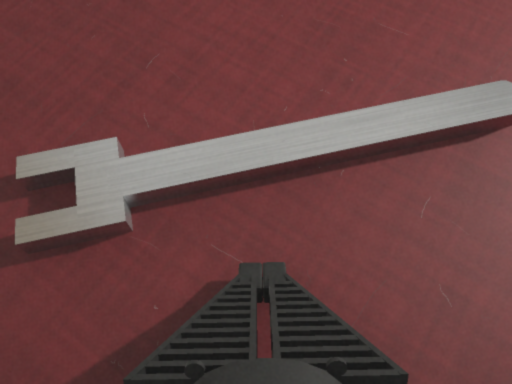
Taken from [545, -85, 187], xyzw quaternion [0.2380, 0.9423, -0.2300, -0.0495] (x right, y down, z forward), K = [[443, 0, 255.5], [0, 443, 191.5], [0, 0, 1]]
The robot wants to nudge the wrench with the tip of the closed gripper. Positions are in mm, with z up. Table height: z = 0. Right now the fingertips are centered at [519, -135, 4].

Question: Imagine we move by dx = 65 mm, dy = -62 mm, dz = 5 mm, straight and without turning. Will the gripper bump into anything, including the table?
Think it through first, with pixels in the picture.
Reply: Path of the gripper's tip: [262, 269] to [65, 215]
Height above the table: 4 mm to 9 mm
After 61 mm, a finger hits the wrench at [107, 226].
Answer: Yes
